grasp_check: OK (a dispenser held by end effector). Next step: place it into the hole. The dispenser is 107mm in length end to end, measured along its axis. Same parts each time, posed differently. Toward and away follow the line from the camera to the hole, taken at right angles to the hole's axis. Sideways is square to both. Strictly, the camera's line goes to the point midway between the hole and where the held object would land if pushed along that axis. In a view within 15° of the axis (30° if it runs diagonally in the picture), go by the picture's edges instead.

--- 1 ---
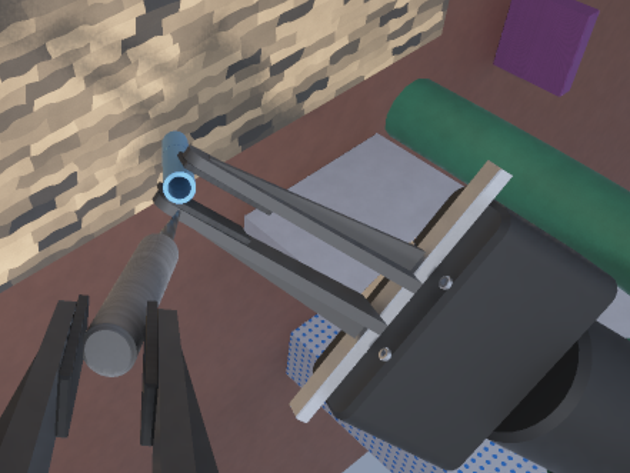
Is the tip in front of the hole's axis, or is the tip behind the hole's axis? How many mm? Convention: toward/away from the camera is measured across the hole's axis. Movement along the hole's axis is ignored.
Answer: 6 mm behind
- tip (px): [178, 212]

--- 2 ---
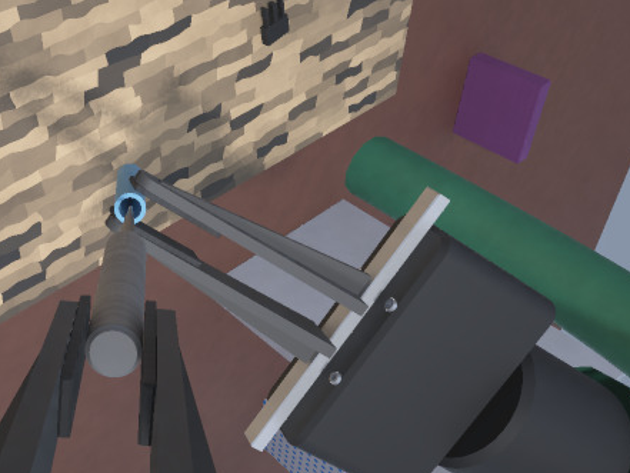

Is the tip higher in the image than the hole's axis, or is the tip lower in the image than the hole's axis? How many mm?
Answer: 2 mm higher
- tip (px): [130, 207]

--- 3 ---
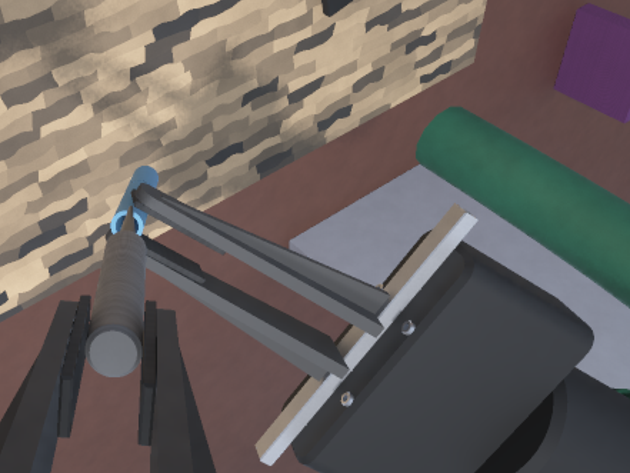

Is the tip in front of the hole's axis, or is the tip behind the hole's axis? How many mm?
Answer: 6 mm in front
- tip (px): [130, 207]

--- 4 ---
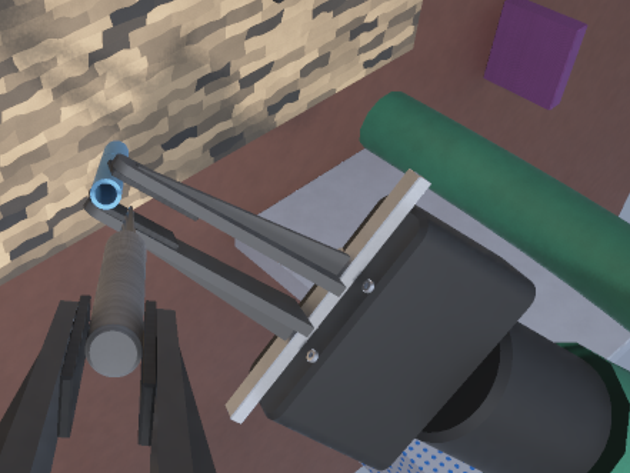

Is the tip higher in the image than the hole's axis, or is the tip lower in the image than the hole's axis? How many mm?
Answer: 1 mm lower
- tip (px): [130, 207]

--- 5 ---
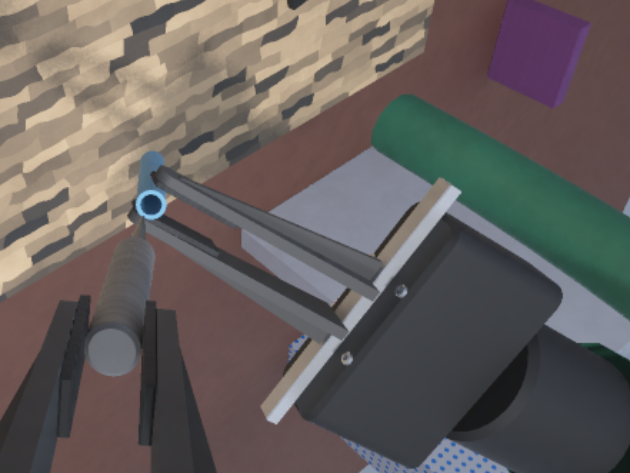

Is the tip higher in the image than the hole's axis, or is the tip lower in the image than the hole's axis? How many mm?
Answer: 2 mm higher
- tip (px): [143, 217]

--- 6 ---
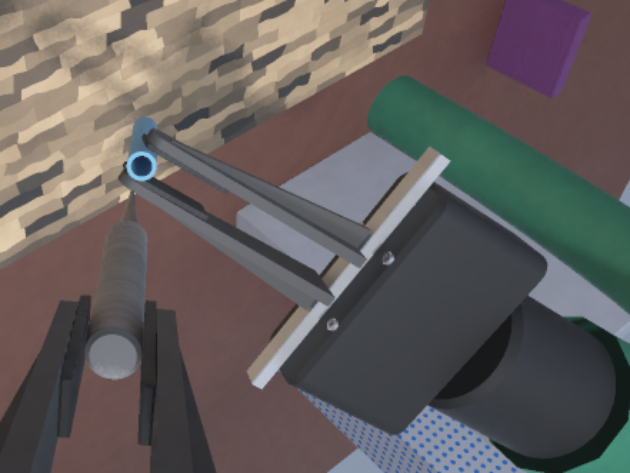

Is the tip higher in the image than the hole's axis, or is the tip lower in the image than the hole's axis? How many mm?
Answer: 2 mm lower
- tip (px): [132, 191]

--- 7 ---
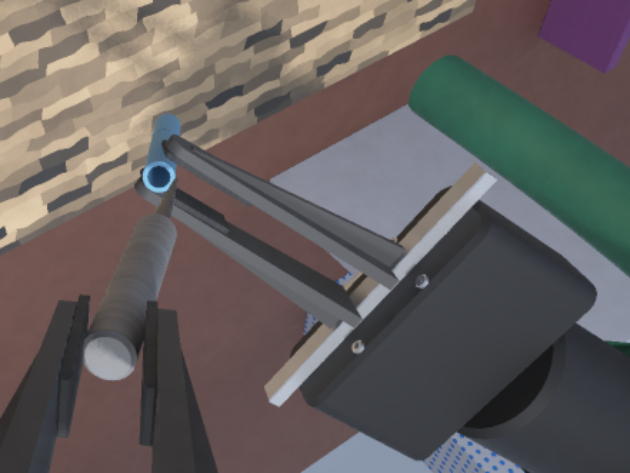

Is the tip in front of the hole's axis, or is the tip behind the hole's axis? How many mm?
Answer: 3 mm in front
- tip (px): [175, 179]

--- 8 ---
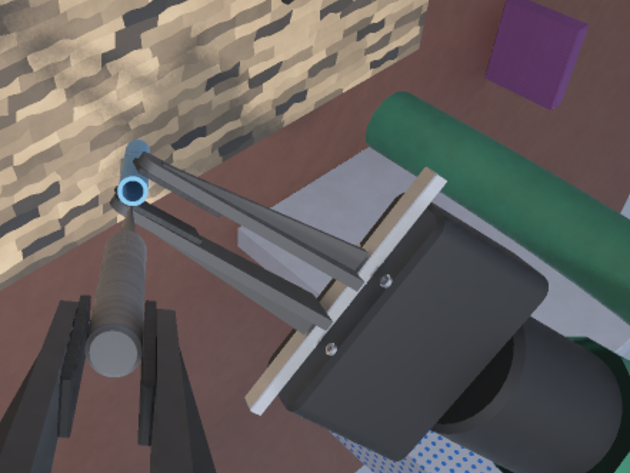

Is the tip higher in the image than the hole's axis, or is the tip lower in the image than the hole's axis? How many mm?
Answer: 0 mm
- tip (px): [130, 207]
